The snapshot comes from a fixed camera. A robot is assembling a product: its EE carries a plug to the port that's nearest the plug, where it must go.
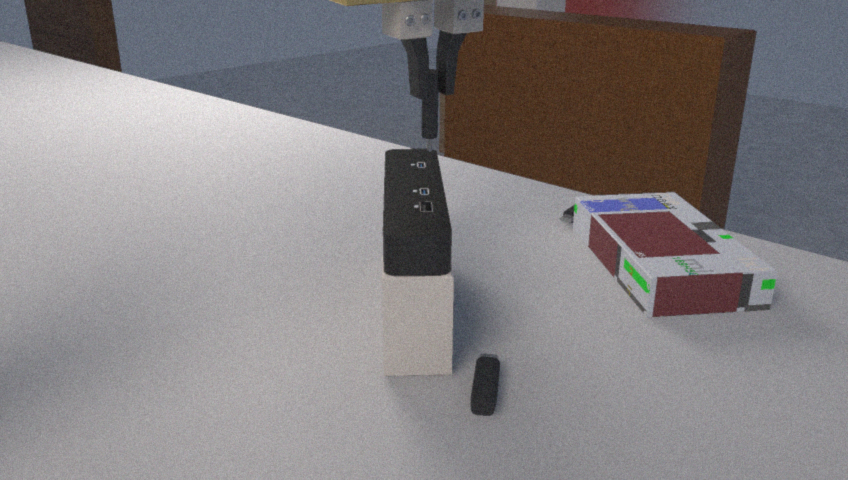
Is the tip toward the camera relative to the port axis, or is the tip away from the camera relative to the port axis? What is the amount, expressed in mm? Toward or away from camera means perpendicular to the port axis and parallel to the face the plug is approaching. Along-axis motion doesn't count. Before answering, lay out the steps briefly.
Tip at (429,148), port at (421,165)
Gap along the axis ≈ 8.6 mm
Pushed straight in, it lands at (429,165)
Its miss has a component of 0.0 px toward the camera
Scale that way ≈ 0.57 px/mm
Offset = 0.0 / 0.57 = 0.0 mm
Answer: 0.0 mm
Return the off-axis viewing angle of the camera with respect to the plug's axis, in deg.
71°
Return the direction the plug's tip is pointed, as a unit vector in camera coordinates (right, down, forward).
[-0.01, 0.90, 0.44]
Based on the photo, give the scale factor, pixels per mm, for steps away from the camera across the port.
0.6
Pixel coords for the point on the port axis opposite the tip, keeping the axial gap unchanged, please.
(421,148)
